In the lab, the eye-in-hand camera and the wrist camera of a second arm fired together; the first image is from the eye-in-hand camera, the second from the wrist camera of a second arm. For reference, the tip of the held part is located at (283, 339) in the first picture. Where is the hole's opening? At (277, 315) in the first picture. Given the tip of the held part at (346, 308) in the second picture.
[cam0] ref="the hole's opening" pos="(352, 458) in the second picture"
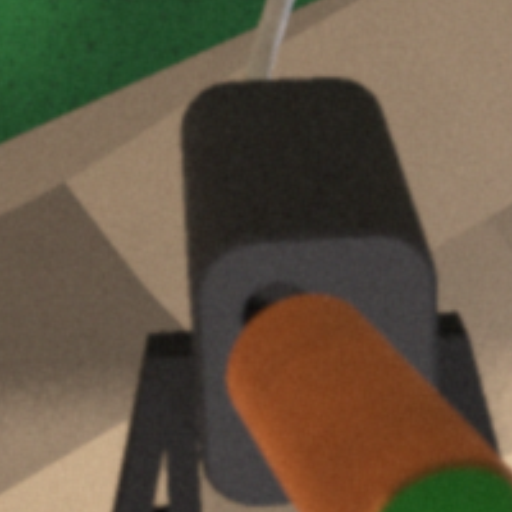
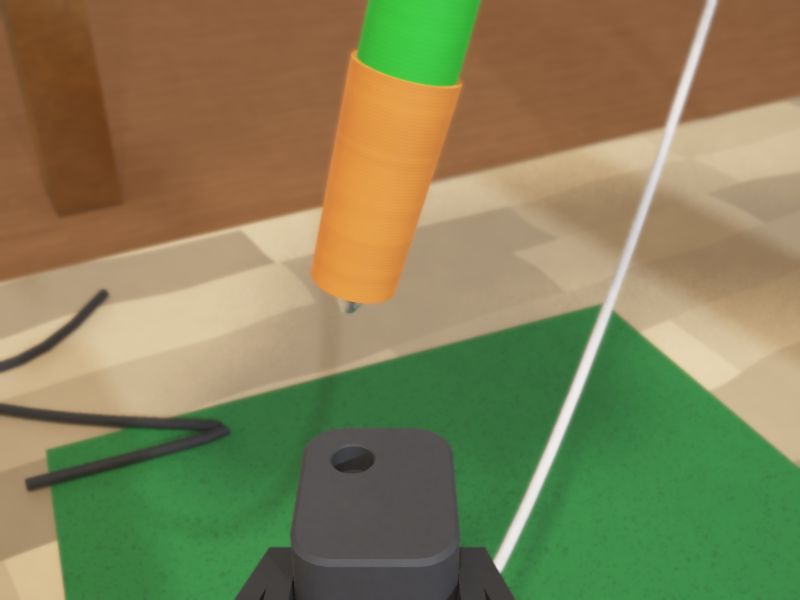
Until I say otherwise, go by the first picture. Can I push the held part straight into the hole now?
No. Tilt the held part's back end 14° to the left and 3° nearer to the camera, pivoting on its leading end. Move the held part 8 mm further from the camera. Then push it straight in.
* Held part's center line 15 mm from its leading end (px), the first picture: (343, 418)
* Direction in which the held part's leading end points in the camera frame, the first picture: [-0.49, -0.34, 0.80]
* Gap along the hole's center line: 22 mm
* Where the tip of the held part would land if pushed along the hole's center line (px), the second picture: (350, 427)
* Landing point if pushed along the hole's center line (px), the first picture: (267, 240)
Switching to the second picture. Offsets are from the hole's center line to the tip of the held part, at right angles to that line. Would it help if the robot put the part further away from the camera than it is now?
No
